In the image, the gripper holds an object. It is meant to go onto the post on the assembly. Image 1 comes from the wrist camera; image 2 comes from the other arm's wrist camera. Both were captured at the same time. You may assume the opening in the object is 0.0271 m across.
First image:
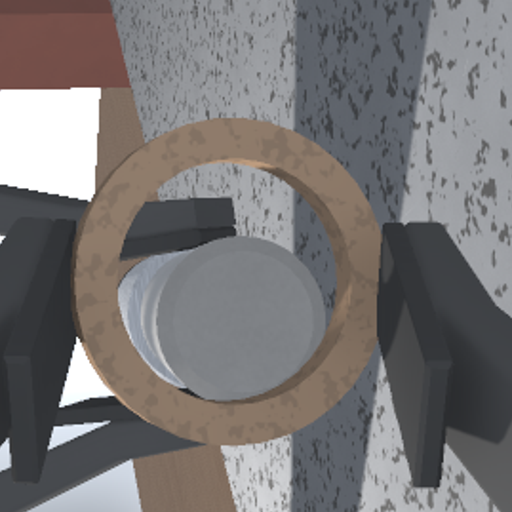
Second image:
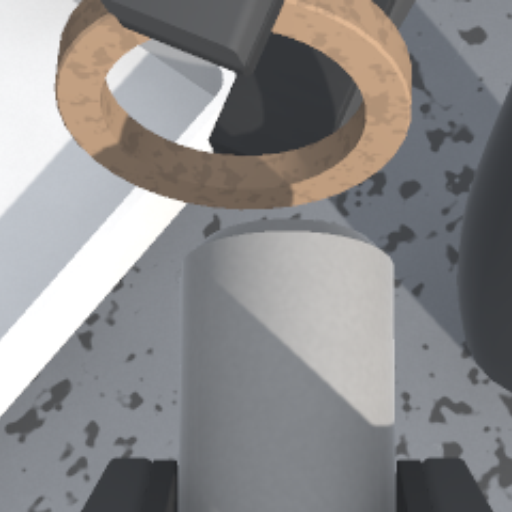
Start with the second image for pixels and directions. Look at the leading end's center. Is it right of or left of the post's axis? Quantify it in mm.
5.5 mm left

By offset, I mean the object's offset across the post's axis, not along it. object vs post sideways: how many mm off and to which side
5.5 mm, left

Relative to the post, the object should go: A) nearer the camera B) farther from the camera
B

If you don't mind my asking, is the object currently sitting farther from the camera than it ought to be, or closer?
closer

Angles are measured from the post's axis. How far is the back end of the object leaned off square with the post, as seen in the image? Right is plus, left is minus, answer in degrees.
2°

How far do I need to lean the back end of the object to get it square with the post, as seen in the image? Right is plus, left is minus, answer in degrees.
-2°

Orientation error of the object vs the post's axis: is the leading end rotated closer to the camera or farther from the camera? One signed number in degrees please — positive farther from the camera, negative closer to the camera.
-10

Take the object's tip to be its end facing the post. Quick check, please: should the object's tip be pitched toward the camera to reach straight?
No
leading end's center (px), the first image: (226, 281)
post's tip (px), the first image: (243, 321)
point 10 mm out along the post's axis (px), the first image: (255, 324)
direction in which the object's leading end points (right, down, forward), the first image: [-0.29, 0.00, 0.96]
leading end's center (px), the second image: (233, 115)
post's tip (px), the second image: (287, 250)
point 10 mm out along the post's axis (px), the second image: (287, 158)
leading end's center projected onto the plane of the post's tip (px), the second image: (232, 240)
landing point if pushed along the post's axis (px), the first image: (213, 282)
